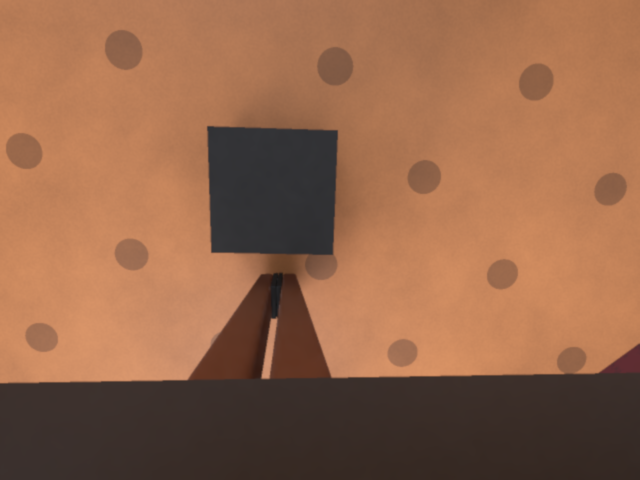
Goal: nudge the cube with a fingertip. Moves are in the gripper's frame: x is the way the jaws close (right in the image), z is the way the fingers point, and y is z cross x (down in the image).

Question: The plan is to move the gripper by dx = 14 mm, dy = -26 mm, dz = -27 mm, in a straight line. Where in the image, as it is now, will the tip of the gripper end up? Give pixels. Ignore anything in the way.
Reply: (318, 244)

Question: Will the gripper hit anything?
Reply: Yes
